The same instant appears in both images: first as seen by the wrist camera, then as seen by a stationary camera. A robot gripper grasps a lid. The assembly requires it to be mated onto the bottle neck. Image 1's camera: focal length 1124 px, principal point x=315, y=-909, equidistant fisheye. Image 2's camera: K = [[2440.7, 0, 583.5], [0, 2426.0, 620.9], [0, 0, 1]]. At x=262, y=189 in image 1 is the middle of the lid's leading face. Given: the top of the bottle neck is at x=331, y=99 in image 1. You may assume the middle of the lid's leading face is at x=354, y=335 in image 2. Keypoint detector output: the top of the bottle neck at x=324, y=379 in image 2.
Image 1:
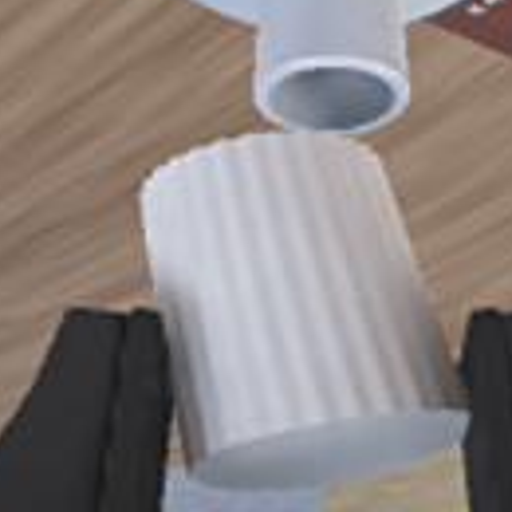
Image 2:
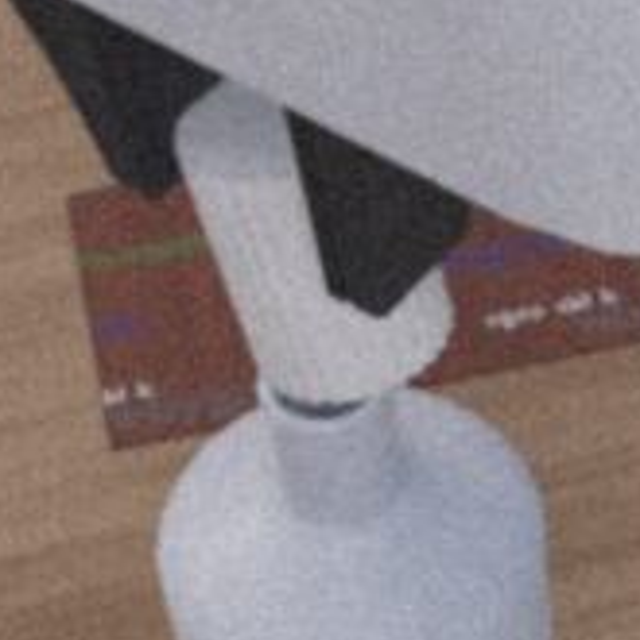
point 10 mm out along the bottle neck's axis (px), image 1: x=332, y=185
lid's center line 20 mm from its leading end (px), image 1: x=313, y=383
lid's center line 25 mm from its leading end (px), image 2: x=284, y=130
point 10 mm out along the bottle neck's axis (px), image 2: x=313, y=313
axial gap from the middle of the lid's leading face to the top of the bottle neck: 11 mm
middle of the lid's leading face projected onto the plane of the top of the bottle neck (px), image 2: x=365, y=404
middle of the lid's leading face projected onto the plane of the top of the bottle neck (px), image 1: x=266, y=97

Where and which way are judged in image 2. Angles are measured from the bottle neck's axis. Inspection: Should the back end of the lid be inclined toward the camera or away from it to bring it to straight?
The back end should be inclined 9° toward the camera.

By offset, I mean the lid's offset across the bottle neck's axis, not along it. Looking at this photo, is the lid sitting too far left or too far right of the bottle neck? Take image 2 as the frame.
It's sitting too far right.

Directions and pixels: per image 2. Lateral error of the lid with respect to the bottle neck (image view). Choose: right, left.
Right

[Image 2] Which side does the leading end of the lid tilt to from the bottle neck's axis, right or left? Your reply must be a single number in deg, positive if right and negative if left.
+8

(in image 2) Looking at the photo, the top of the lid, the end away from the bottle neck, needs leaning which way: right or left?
right

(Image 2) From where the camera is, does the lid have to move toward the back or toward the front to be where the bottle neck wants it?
back

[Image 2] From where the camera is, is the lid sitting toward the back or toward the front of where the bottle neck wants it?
front
